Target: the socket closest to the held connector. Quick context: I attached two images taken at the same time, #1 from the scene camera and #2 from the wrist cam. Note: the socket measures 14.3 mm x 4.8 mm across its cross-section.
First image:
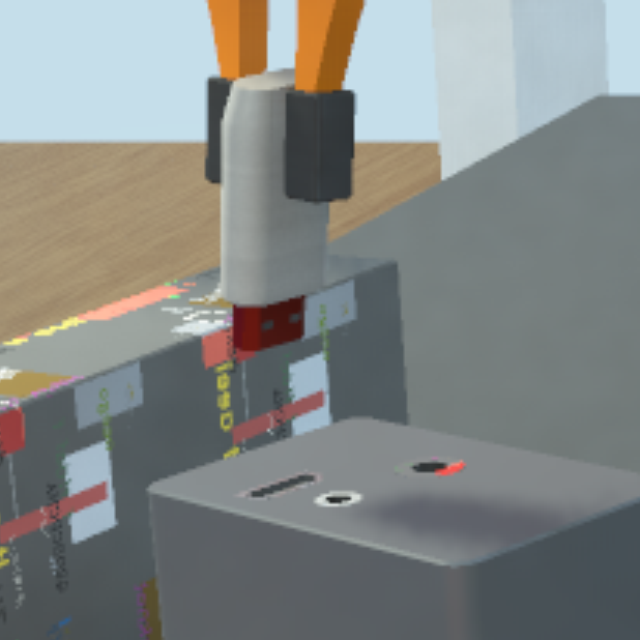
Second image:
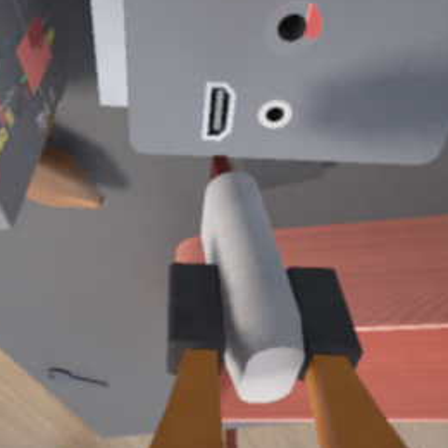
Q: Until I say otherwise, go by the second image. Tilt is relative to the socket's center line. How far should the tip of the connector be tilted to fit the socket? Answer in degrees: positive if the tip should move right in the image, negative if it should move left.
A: +9°
